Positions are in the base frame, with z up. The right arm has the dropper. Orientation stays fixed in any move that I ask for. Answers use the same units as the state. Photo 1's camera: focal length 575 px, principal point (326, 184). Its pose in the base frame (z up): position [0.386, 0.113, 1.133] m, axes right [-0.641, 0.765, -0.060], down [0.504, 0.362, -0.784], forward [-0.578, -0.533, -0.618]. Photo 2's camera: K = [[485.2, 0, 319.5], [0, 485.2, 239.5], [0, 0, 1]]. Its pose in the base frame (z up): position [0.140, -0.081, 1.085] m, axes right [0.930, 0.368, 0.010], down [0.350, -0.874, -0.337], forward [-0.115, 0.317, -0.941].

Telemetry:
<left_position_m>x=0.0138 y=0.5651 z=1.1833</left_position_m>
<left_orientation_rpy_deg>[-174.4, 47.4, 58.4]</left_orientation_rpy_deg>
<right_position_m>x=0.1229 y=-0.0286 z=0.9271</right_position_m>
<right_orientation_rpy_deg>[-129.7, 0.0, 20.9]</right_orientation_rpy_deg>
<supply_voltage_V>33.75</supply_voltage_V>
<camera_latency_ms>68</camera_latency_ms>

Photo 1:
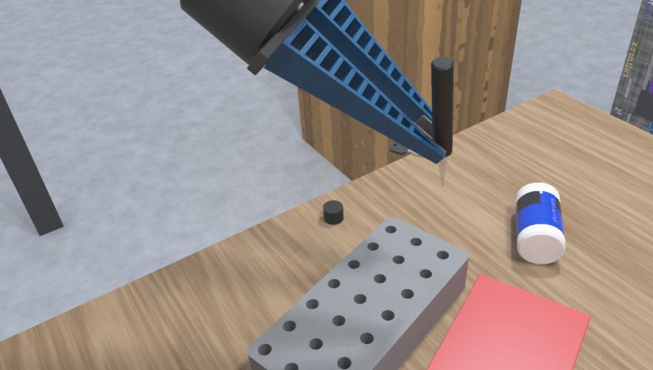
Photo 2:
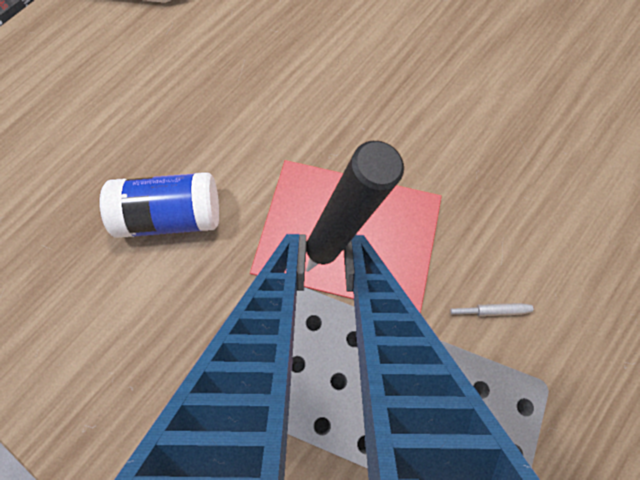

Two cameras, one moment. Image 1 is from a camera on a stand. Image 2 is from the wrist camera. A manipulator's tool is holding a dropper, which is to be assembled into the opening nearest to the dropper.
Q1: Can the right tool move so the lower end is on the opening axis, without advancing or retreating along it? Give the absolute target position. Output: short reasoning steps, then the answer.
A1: Now at x=0.1229 y=-0.0286 z=0.9271
Move by x=0.0048 y=-0.0055 z=0.0000
x: 0.1229 + 0.0048 = 0.1277
y: -0.0286 - 0.0055 = -0.0341
z: 0.9271 + 0.0000 = 0.9271
So: x=0.1277 y=-0.0341 z=0.9271
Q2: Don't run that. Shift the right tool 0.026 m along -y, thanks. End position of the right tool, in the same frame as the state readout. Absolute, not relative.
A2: x=0.1229 y=-0.0546 z=0.9271
